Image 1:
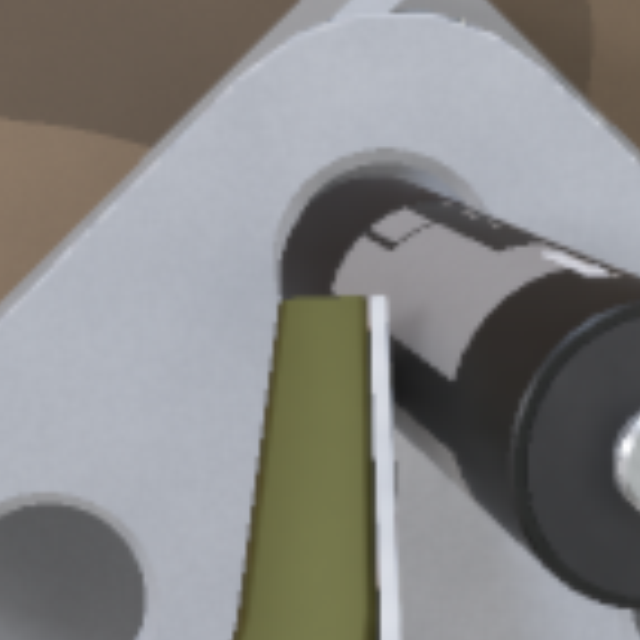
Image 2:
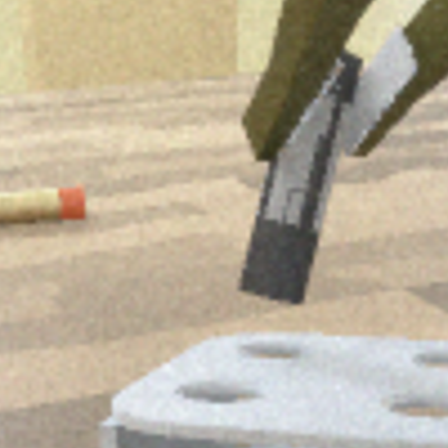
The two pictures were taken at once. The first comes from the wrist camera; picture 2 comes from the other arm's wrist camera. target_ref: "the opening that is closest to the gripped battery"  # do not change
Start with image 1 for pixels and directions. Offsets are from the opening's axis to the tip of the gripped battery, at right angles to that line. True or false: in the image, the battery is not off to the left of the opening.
False

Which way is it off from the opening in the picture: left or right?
Left

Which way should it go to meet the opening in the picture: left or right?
Right

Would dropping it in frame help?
Yes

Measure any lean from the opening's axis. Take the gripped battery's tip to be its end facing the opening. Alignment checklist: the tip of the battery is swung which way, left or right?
left

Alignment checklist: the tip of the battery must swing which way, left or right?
right

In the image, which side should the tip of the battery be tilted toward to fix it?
Right
